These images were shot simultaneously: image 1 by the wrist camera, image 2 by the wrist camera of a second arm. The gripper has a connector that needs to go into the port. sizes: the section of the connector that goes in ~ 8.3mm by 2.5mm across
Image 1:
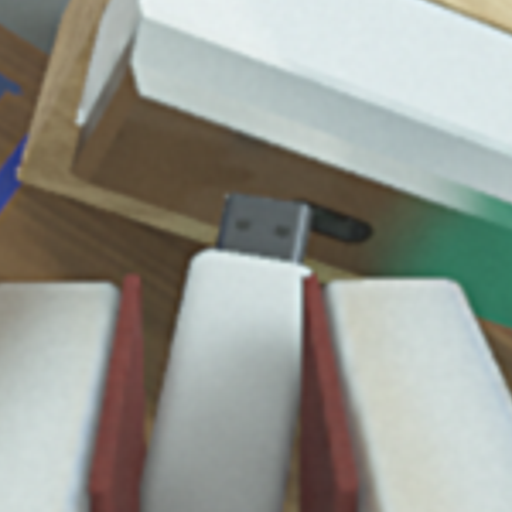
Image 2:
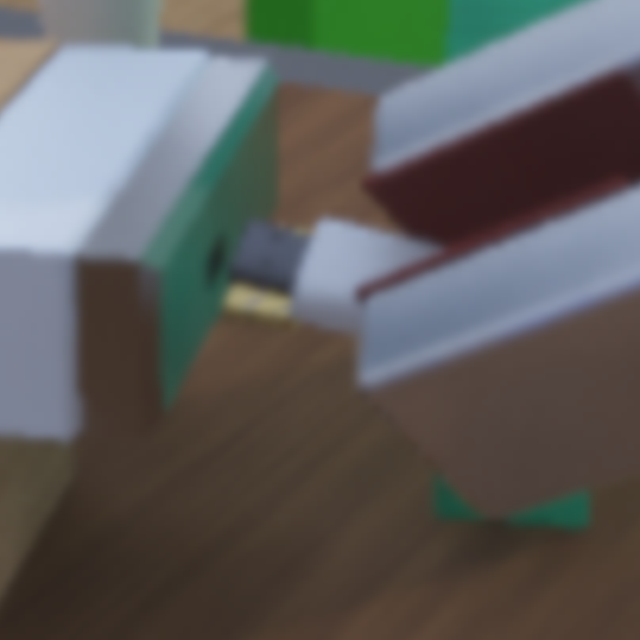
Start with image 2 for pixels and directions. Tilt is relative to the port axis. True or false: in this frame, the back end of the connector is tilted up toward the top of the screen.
False
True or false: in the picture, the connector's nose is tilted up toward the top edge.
True
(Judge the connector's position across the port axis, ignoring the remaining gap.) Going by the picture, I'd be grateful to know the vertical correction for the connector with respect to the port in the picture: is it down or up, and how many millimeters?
Down, 1 mm
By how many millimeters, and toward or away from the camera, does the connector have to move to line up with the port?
10 mm away from the camera.
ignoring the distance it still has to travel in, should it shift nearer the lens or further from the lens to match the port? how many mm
further from the lens, 10 mm
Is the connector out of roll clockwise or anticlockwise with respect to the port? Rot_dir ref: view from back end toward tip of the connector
Anticlockwise
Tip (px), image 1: (268, 203)
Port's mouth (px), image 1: (326, 222)
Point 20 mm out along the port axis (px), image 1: (320, 403)
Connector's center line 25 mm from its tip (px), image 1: (216, 468)
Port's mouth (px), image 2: (215, 260)
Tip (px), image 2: (238, 250)
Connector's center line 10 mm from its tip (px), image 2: (335, 275)
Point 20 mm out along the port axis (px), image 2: (408, 274)
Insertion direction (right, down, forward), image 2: [-0.95, -0.08, 0.29]
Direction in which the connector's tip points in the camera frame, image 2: [-0.94, -0.25, 0.24]
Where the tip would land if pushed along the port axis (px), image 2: (196, 247)
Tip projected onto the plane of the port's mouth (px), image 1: (271, 168)
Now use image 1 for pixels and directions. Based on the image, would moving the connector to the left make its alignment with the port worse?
Yes
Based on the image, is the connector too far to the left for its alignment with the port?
Yes
